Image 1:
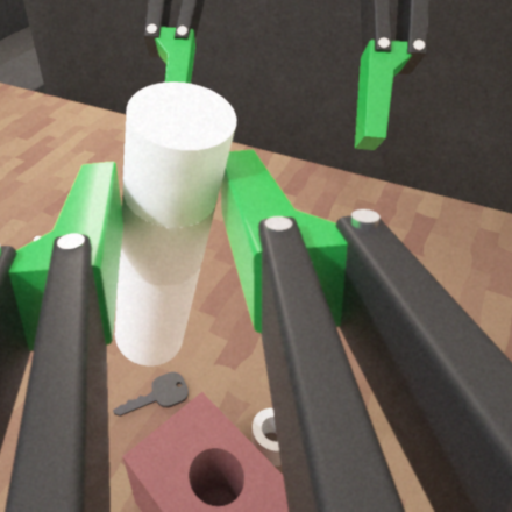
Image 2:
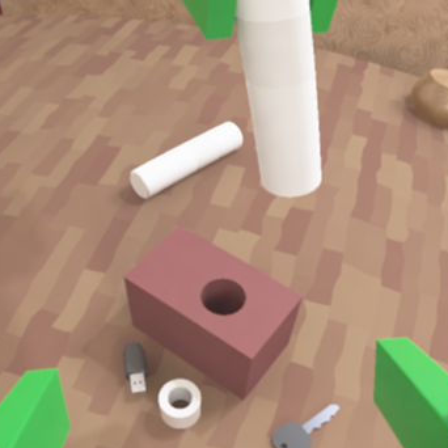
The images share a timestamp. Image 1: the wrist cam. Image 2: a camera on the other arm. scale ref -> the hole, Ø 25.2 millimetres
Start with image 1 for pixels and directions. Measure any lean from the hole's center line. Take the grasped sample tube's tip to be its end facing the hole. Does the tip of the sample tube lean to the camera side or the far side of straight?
It leans to the far side, by 8.4°.
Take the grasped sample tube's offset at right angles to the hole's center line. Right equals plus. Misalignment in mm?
-21.2 mm
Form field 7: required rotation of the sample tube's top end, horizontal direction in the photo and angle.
Left, 9.5°
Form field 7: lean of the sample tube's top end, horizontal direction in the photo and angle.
Right, 9.5°
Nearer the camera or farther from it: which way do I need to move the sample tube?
Nearer the camera.
